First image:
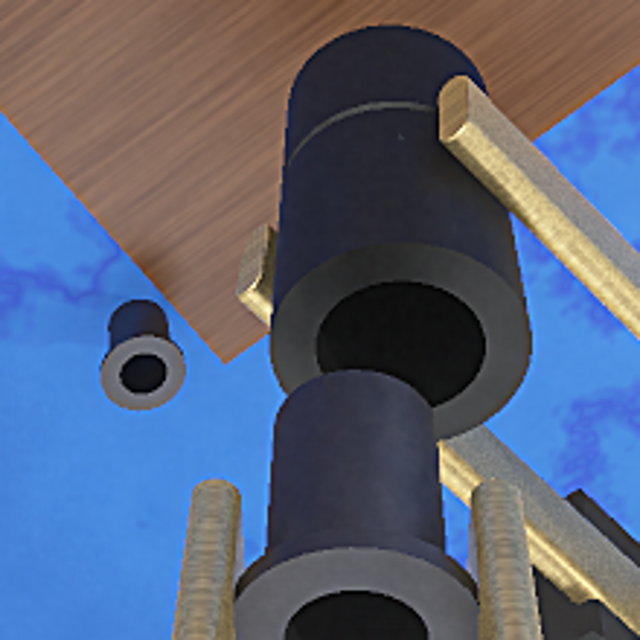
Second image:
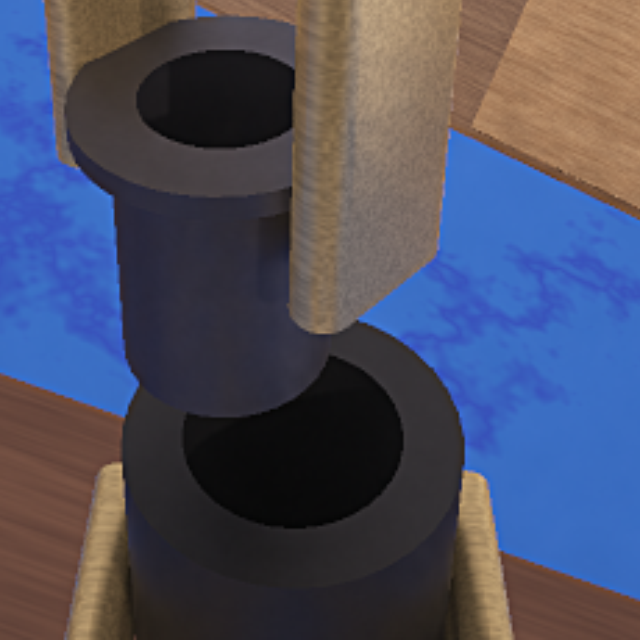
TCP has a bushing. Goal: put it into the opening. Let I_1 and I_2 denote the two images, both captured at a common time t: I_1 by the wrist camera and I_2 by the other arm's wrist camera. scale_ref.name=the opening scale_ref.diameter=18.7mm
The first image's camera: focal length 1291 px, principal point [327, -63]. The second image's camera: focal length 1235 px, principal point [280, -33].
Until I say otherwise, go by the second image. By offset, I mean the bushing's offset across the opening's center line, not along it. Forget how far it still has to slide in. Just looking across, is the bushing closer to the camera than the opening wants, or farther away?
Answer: farther away

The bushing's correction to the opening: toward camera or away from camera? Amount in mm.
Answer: Toward camera, 1.7 mm.

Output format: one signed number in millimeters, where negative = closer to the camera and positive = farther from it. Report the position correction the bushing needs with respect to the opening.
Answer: -1.7

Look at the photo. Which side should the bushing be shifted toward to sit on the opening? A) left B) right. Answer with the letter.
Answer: B
